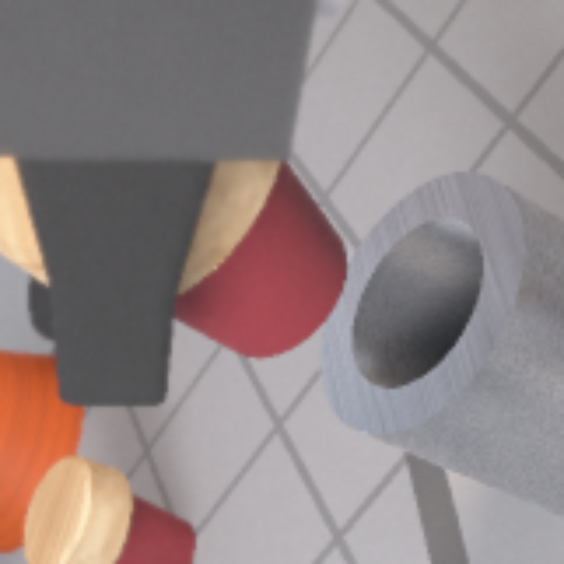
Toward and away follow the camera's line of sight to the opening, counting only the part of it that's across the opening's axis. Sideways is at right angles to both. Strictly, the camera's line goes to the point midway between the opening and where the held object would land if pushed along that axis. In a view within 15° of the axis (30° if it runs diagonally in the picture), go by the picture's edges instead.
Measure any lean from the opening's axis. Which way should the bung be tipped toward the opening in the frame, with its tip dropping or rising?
rising

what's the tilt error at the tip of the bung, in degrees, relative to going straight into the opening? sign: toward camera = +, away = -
-15°

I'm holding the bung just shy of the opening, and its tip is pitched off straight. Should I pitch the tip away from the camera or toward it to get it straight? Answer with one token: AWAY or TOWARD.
TOWARD

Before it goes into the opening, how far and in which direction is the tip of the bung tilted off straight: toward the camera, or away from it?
15° away from the camera

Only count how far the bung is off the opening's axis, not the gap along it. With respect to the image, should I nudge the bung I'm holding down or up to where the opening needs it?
up
